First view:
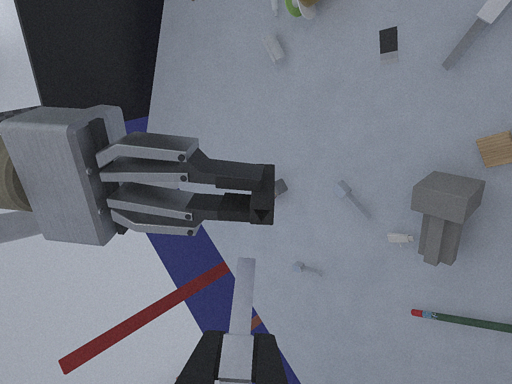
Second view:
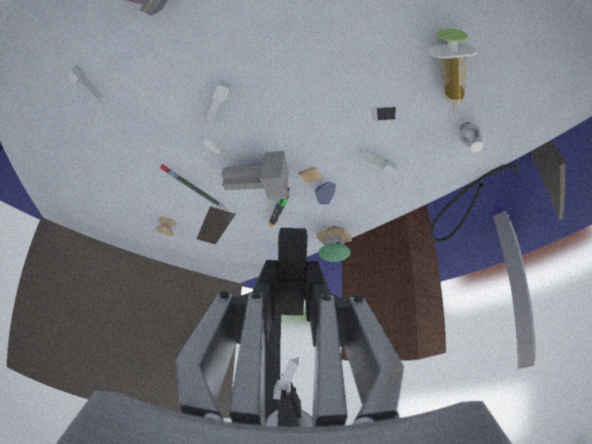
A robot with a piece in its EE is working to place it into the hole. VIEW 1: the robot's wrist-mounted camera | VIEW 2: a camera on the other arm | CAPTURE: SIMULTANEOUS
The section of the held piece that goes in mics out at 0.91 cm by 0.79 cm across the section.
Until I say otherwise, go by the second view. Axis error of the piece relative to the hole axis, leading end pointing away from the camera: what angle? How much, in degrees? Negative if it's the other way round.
0
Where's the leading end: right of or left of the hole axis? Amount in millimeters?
4.9 mm right
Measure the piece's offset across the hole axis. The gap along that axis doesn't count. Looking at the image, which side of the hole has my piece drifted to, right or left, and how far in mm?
Right, 4.9 mm
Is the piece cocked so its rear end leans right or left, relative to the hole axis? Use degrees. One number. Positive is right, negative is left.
-14
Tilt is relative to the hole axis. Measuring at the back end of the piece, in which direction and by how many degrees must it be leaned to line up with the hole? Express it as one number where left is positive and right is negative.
-14°
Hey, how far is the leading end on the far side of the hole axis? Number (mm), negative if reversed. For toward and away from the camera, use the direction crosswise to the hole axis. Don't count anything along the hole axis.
-5.5
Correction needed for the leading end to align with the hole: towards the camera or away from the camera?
Away
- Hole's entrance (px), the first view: [261, 214]
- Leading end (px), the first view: [247, 260]
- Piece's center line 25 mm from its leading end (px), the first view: [242, 307]
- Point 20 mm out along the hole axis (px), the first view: [260, 232]
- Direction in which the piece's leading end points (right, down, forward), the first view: [0.06, -0.70, 0.71]
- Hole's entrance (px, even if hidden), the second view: [291, 309]
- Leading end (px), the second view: [295, 359]
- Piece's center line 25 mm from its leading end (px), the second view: [287, 377]
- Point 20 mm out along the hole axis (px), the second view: [290, 329]
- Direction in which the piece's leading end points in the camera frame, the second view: [0.27, -0.92, -0.28]
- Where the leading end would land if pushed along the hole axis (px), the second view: [297, 313]
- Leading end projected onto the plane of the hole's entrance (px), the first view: [253, 207]
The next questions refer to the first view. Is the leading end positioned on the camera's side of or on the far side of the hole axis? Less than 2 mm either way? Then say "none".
Camera's side
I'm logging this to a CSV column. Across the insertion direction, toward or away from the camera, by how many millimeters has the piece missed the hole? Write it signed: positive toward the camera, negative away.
4.5
